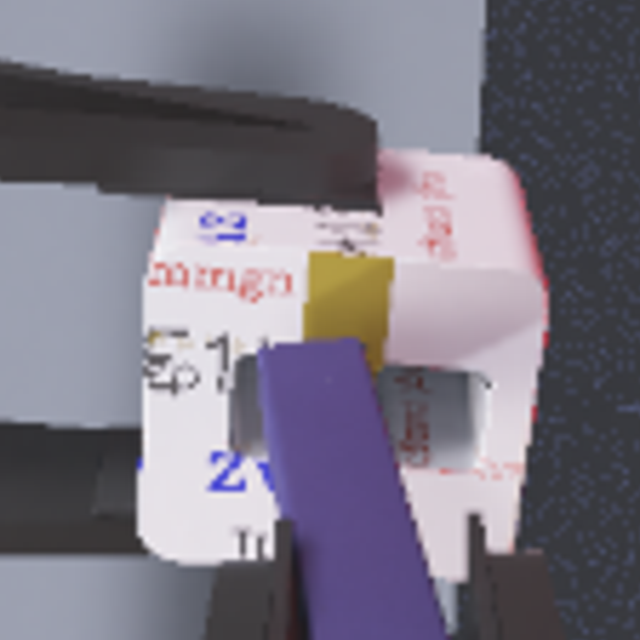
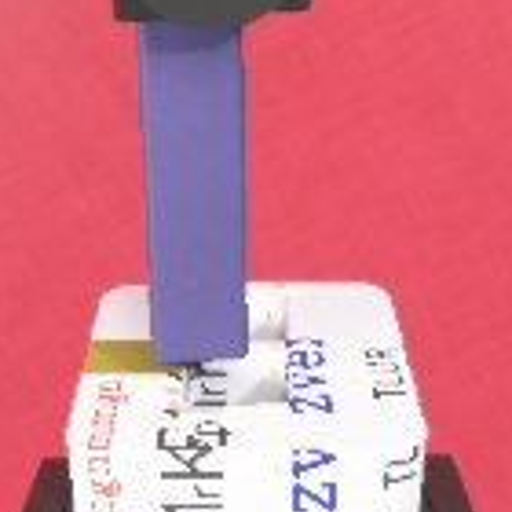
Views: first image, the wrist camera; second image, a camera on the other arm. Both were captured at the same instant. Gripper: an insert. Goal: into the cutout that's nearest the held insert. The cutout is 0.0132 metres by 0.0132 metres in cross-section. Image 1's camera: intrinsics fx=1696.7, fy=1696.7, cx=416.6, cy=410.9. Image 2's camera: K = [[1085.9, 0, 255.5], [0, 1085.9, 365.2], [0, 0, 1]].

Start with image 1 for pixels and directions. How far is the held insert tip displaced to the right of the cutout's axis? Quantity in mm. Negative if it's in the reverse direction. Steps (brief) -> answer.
Leading end at [311, 385], cutout at [289, 409]
Gap along the axis ≈ 3.2 mm
Pushed straight in, it lands at [312, 372]
Its miss has a component of 21.3 px to the right
Scale that way ≈ 8.79 px/mm
Offset = 21.3 / 8.79 = 2.4 mm
So: 2.4

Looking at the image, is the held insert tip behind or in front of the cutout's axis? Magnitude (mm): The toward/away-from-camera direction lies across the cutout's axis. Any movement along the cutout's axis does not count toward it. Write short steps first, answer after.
Image 1: leading end at [311, 385], cutout at [289, 409]
Image 2: leading end at [198, 346], cutout at [237, 376]
Let g be the gap along the axis, d the offset away from image 1's camera, and s the offset to the right in image 1
s ≈ 2.4 mm
In image 1 it looks -2.8 mm out along the axis: 0.47 g + 0.88 d - 0.01 s = -2.8
In image 2 it looks 3.9 mm out along the axis: 0.87 g + 0.01 d + 0.49 s = 3.9
Solving: g = 3.2 mm, d = -4.9 mm
So: In front, 4.9 mm

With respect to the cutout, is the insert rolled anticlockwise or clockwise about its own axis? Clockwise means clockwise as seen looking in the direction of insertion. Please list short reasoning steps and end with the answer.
Across its leading end, its midline runs from [264, 390] to [359, 381]
Matched to the cutout, that would run from [264, 385] to [359, 386]
So it's rolled about 7° anticlockwise
So: Anticlockwise

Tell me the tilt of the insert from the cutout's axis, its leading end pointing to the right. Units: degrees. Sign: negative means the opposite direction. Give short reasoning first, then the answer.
Leading end at [311, 385]
30 mm back along its center line: [345, 528]
If it were straight, that would be at [306, 529]
The difference has a component of 38.2 px to the right
At about 10.4 px/mm, that's 38.2 / 10.4 = 3.7 mm
Its back end leans asin(3.7 / 30) = 7° that way, so its leading end points to the left
So: -7
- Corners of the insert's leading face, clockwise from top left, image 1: [261, 347], [357, 338], [360, 423], [267, 431]
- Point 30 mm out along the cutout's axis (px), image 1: [280, 552]
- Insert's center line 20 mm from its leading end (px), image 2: [192, 189]
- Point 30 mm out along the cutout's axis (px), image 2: [234, 144]
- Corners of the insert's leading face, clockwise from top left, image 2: [153, 334], [235, 329], [245, 359], [157, 364]
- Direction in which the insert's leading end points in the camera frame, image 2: [0.01, 0.93, 0.37]
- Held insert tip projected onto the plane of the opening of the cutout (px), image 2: [198, 368]

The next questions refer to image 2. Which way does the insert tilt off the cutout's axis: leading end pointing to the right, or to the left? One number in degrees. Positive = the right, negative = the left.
0
